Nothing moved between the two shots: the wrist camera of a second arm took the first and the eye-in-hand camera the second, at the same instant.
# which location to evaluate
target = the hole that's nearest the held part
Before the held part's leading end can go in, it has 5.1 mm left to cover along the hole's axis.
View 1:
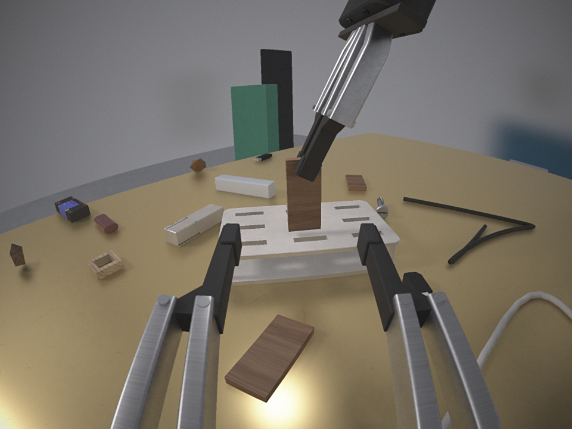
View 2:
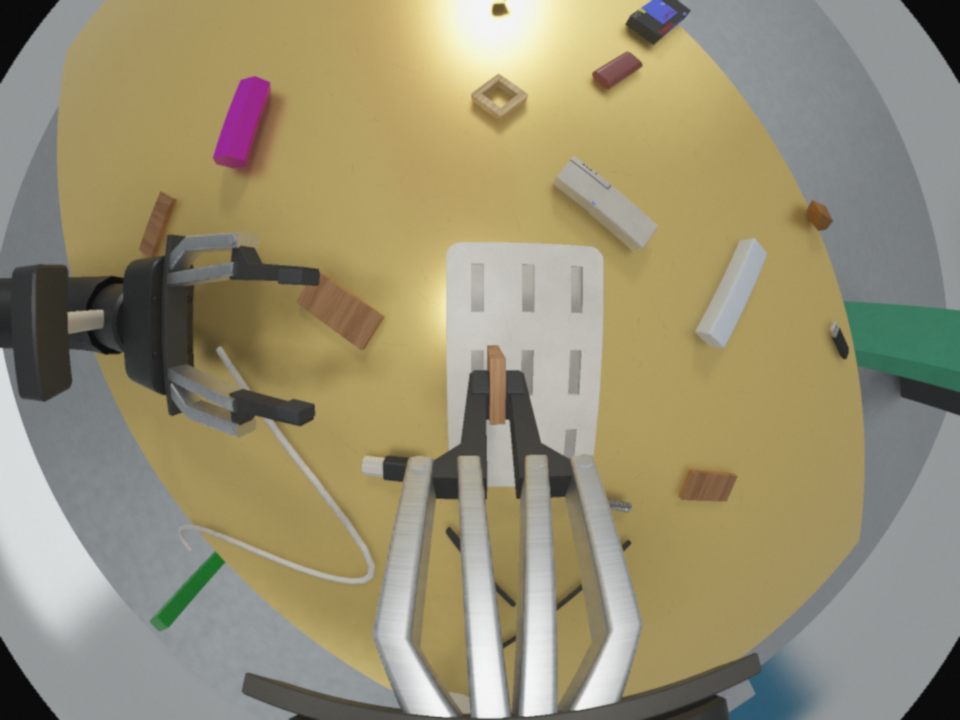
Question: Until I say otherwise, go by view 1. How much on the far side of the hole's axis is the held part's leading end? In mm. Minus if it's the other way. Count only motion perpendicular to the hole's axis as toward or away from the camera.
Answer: +7.3

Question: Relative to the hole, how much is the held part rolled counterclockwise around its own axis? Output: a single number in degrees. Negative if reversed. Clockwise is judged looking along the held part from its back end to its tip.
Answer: 0
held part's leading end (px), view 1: (304, 228)
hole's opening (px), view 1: (310, 238)
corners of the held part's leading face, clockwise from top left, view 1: (287, 228), (319, 225), (320, 229), (288, 231)
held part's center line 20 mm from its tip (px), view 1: (304, 205)
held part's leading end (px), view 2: (492, 368)
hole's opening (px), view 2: (477, 373)
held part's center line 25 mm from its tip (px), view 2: (494, 377)
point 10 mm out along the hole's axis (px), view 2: (477, 377)
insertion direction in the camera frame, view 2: [-0.01, -0.15, 0.99]
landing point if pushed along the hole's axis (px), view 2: (491, 367)
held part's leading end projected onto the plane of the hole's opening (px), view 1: (304, 234)

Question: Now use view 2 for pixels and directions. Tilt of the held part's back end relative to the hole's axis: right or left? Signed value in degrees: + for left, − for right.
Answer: +1
